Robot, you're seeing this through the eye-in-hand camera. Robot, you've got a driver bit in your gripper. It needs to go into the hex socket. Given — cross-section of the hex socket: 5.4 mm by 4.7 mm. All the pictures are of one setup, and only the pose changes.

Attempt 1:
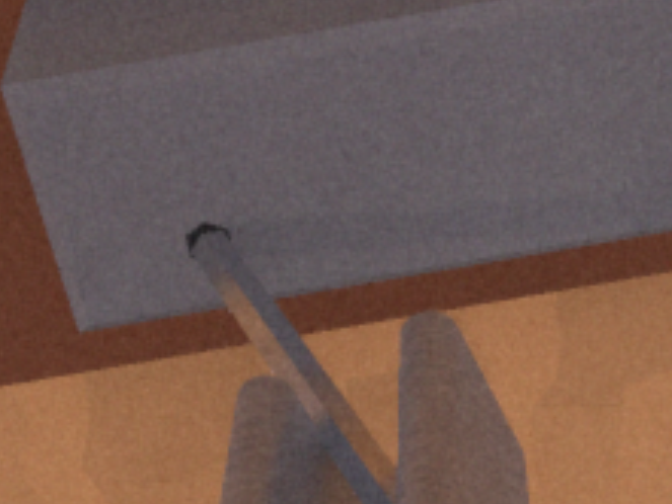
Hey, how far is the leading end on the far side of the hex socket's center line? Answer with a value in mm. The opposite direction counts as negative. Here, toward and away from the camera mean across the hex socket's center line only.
0

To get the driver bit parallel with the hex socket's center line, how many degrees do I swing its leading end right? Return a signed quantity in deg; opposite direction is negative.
20

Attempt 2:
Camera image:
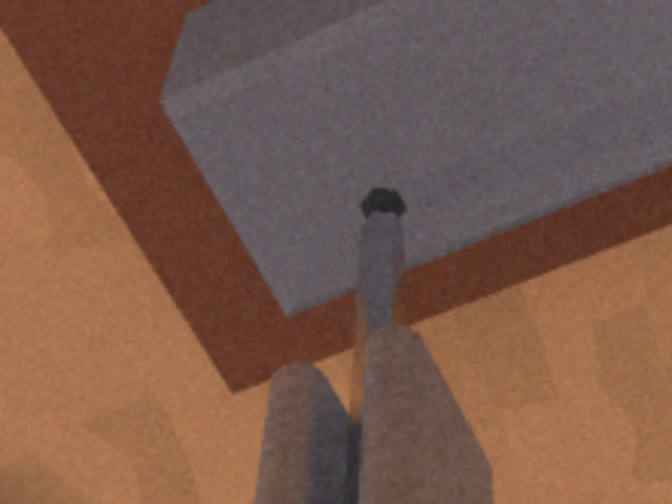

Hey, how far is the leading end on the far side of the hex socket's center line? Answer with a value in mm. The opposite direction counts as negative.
0

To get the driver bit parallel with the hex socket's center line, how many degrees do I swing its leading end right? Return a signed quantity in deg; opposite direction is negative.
0

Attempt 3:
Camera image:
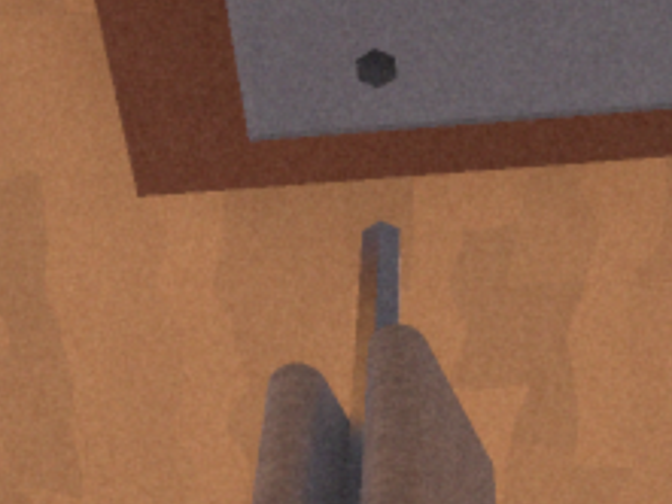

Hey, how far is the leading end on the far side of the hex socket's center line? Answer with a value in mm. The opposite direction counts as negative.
7

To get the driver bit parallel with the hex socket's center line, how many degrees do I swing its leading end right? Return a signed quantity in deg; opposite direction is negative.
-1
